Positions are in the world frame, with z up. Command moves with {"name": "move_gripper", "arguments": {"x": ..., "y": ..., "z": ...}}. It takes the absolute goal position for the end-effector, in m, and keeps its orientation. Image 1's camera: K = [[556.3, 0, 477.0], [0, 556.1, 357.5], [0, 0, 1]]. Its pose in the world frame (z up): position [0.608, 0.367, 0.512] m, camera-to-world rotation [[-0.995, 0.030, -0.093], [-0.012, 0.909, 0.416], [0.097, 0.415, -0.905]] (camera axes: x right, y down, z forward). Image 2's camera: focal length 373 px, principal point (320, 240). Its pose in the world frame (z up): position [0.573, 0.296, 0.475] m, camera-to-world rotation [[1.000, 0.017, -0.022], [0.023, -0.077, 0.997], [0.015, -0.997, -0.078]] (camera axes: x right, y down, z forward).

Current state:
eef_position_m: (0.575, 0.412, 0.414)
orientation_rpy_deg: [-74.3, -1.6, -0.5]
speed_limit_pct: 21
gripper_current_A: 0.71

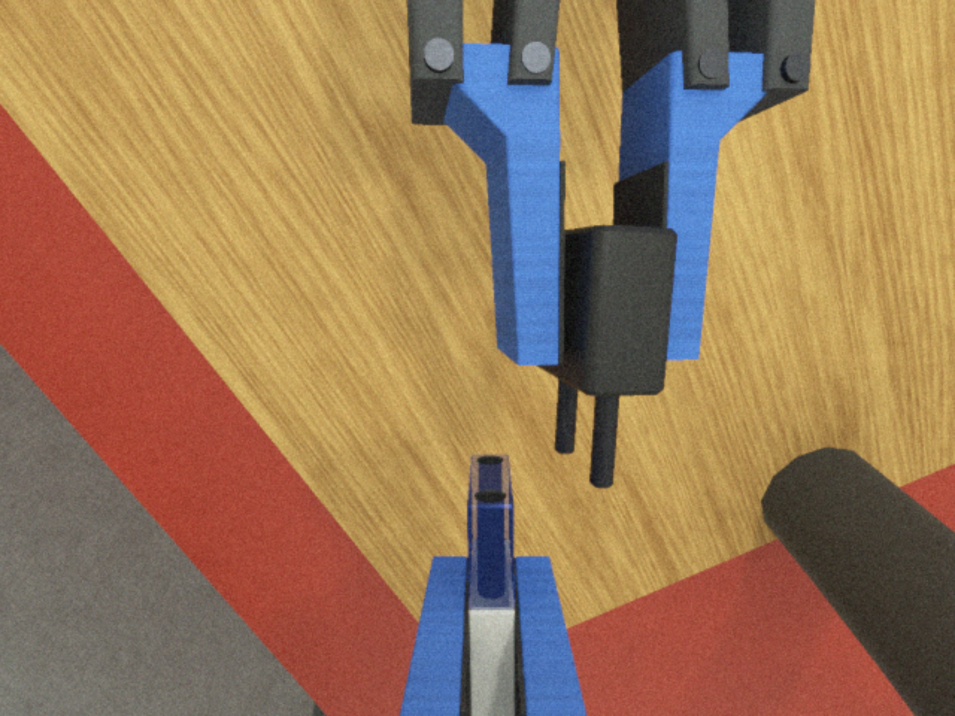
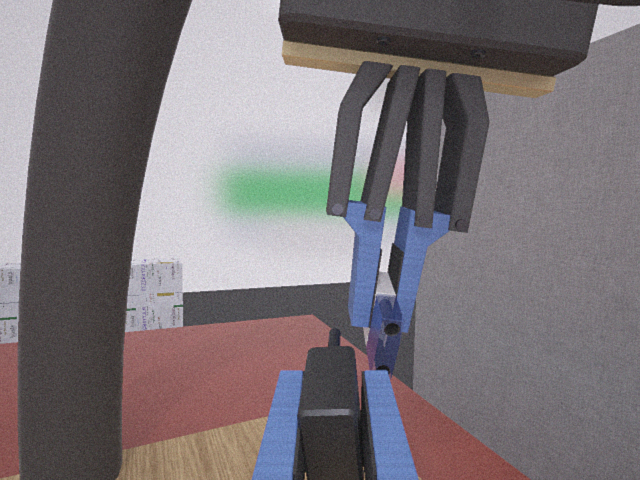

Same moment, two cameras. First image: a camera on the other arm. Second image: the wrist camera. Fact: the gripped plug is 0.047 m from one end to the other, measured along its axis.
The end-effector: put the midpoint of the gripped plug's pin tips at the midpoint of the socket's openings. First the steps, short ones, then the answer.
Now at (0.575, 0.412, 0.414)
Move by (0.019, 0.000, 0.002)
x: 0.575 + 0.019 = 0.594
y: 0.412 + 0.000 = 0.412
z: 0.414 + 0.002 = 0.416
Answer: {"name": "move_gripper", "arguments": {"x": 0.594, "y": 0.412, "z": 0.416}}
